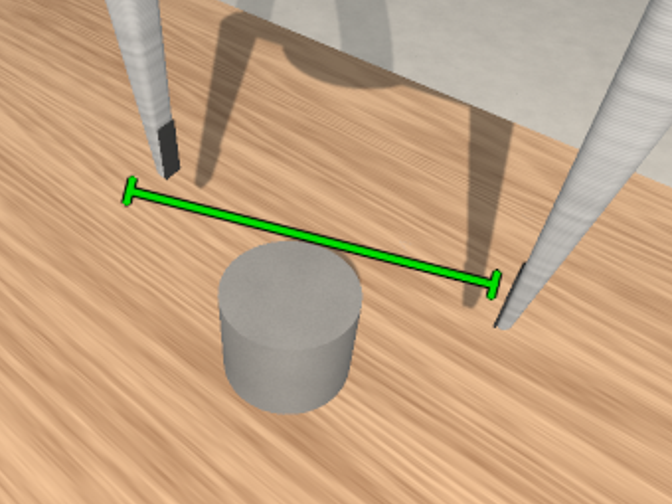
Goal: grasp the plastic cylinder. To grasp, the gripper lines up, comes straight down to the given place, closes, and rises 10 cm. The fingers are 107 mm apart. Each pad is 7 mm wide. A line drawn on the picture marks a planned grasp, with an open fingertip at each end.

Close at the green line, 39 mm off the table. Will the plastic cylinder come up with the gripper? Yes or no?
No
